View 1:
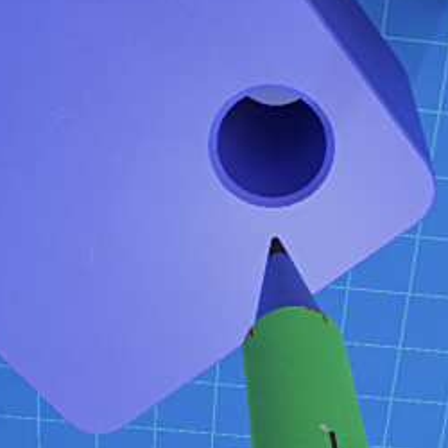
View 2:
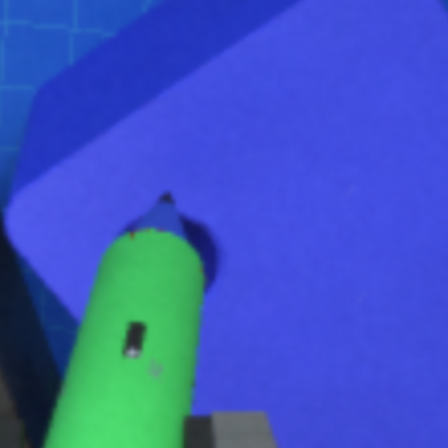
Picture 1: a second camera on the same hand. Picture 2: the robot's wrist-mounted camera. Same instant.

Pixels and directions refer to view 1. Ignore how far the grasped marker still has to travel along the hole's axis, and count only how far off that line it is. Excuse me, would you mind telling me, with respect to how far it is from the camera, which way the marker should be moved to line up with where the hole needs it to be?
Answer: Nearer the camera
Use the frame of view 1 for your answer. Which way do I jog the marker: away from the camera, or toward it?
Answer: toward
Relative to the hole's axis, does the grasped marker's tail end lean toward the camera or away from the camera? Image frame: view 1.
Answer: away
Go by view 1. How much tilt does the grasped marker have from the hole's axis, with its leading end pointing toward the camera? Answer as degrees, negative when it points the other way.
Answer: 3
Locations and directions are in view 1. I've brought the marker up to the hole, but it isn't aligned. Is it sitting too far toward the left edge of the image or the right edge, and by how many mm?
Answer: The right edge, 1 mm
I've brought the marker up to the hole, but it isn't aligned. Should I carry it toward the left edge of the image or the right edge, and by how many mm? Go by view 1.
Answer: The left edge, 1 mm
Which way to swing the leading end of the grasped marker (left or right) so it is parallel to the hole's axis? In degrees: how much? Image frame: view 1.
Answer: right, 5°
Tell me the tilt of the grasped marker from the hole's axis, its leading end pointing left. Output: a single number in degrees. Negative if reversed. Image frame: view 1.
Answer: 5
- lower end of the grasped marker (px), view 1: [275, 240]
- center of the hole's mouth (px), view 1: [271, 147]
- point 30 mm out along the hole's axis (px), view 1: [268, 234]
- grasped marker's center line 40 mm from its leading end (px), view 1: [301, 400]
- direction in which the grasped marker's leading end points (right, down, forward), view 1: [-0.10, -0.60, 0.80]
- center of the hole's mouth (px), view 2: [166, 266]
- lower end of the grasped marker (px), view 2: [167, 196]
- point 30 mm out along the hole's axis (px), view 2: [170, 373]
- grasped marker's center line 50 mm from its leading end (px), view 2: [135, 358]
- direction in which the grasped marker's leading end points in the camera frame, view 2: [0.13, -0.45, 0.88]
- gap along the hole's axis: 3 mm
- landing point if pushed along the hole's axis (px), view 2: [166, 187]
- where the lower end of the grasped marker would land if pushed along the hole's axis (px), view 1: [275, 231]
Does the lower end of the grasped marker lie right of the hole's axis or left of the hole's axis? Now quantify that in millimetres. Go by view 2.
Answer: right, 1 mm
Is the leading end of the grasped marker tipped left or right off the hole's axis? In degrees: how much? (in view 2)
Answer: right, 5°
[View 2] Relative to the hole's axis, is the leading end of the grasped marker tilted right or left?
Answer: right
